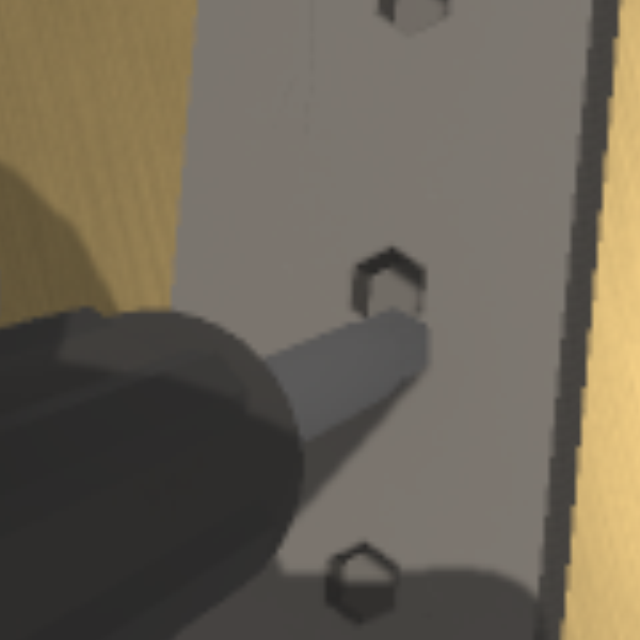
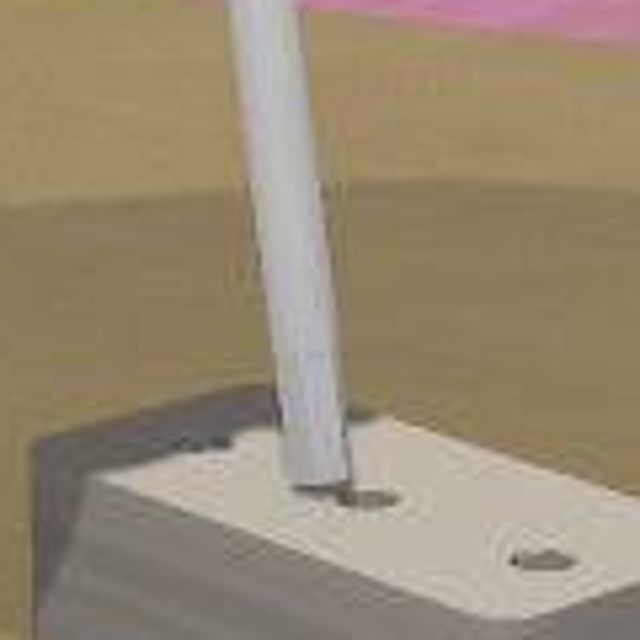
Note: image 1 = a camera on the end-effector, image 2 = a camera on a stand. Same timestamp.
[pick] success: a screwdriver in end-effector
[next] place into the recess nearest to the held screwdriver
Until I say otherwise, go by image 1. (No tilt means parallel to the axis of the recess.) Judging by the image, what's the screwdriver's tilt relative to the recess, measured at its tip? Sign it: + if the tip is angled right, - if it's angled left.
2°

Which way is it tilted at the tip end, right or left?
right

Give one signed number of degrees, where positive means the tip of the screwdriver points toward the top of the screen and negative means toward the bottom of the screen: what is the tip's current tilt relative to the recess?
11

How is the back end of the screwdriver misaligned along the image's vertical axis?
Tilted down

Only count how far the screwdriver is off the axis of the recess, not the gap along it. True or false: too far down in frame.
True

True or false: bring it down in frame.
False

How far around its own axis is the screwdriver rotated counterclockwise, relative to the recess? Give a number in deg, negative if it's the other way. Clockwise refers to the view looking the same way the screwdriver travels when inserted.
+7

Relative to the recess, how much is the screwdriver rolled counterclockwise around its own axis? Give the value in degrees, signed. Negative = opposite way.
+7
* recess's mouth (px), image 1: (387, 288)
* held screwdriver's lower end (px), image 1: (396, 346)
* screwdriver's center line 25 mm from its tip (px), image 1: (300, 392)
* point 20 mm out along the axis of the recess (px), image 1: (321, 244)
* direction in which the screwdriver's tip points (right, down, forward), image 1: [0.29, -0.18, 0.94]
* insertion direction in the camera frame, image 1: [0.26, 0.01, 0.97]
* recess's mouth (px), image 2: (367, 498)
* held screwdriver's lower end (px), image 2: (323, 482)
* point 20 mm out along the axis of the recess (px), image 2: (365, 233)
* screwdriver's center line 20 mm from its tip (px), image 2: (288, 213)
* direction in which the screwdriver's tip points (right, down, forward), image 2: [0.12, 0.99, 0.07]
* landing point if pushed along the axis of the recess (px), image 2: (323, 489)
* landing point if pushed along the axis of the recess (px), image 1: (398, 347)

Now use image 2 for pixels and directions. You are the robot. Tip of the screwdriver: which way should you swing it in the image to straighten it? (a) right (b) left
b
